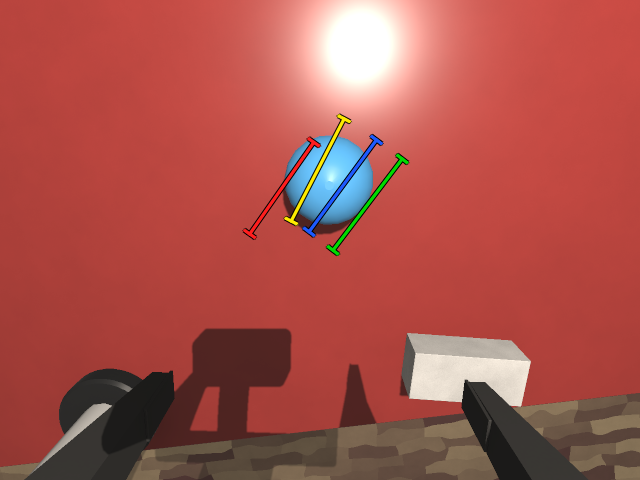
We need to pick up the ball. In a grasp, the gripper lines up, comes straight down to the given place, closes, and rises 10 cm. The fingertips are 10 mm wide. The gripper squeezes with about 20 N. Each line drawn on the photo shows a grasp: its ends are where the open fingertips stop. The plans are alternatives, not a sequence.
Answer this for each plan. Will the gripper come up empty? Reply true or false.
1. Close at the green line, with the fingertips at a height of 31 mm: true
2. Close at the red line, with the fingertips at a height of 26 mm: true
